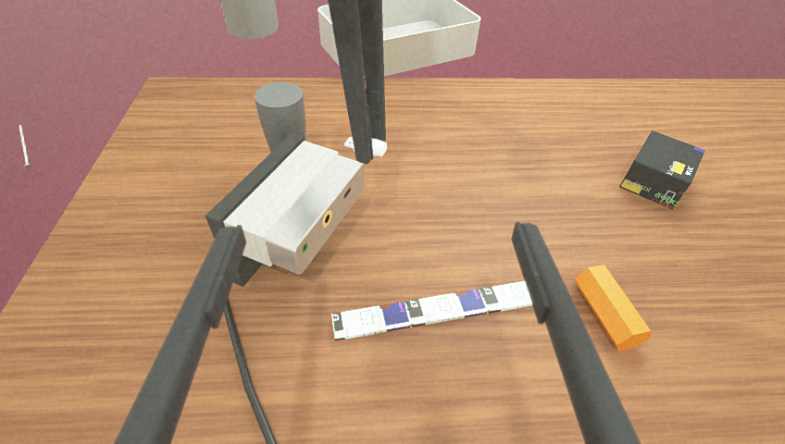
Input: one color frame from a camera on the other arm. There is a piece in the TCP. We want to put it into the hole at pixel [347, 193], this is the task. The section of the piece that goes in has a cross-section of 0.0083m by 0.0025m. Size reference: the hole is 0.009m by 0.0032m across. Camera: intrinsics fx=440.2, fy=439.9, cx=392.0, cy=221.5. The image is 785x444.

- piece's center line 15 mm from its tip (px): (368, 146)
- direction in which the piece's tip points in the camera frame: [-0.91, -0.26, 0.32]
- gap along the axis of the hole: 1.8 mm
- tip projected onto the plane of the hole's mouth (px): (344, 140)
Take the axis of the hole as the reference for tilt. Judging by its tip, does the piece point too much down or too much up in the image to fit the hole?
down
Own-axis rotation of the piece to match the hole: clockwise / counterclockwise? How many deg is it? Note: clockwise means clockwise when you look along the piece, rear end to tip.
Unclear from this view: probably between 24° clockwise and 11° counterclockwise. A closer look or another angle would help.
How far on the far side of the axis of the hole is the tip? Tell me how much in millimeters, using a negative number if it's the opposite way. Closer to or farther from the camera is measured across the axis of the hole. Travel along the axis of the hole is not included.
-30.7
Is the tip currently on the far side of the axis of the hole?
no
